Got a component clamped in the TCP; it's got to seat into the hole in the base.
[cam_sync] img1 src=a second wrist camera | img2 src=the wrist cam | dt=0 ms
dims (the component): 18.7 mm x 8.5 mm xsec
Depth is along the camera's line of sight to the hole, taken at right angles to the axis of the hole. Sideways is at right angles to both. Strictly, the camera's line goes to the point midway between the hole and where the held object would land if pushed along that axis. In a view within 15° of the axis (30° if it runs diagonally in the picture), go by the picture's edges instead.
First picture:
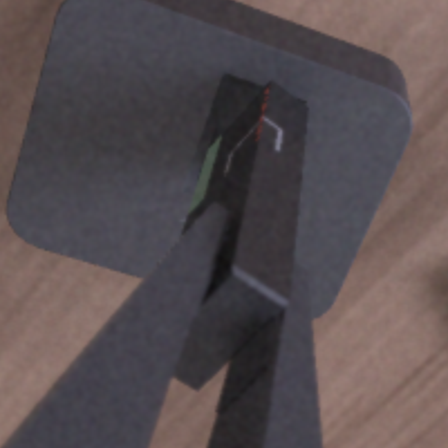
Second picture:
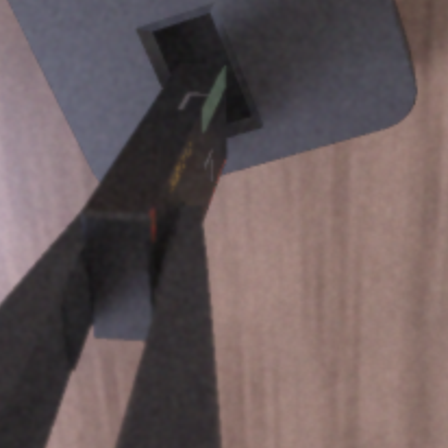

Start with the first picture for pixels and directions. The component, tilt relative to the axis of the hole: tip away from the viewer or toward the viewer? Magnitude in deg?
2.3° toward
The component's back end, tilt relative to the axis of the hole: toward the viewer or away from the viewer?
Away
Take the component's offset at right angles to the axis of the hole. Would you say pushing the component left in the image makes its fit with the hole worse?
No
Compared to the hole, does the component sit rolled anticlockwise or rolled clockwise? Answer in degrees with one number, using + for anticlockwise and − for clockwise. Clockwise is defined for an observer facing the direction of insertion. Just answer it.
-19.4
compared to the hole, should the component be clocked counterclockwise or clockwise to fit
counterclockwise
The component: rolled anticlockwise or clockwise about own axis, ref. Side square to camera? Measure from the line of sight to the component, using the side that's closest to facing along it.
Clockwise
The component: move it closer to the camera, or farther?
Farther
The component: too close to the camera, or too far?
Too close
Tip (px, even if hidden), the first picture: (258, 127)
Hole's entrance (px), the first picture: (242, 147)
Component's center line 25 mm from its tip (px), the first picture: (242, 200)
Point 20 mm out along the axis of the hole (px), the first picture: (229, 200)
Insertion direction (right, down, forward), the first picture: [-0.05, -0.41, 0.91]
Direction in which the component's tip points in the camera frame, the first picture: [-0.04, -0.44, 0.90]
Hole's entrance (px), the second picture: (201, 78)
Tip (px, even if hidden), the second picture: (204, 109)
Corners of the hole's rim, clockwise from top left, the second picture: (149, 35), (208, 15), (250, 121), (194, 137)
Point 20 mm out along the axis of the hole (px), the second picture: (180, 125)
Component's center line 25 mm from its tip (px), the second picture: (174, 169)
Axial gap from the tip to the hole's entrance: 0.15 cm
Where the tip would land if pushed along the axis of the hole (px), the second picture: (205, 106)
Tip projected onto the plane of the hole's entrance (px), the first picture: (258, 124)
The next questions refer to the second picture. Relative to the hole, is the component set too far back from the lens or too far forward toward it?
Too far back from the lens, 4.9 mm.
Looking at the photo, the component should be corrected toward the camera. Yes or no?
Yes
